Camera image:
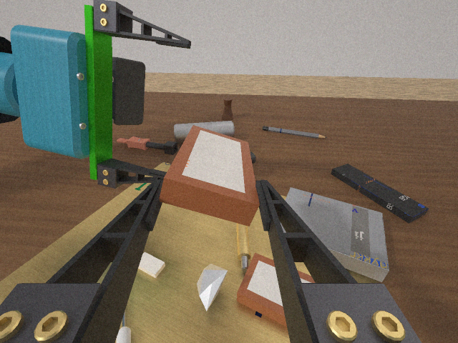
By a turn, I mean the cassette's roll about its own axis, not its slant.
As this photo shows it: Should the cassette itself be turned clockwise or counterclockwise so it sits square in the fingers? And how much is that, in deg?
counterclockwise, 17 deg

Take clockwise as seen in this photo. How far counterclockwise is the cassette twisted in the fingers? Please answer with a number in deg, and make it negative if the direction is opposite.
-17

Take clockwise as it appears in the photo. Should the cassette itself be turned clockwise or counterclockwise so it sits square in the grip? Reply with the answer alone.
counterclockwise

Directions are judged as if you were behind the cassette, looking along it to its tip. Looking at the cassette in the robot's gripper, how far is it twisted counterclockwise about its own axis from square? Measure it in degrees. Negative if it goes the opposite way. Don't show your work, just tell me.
-17
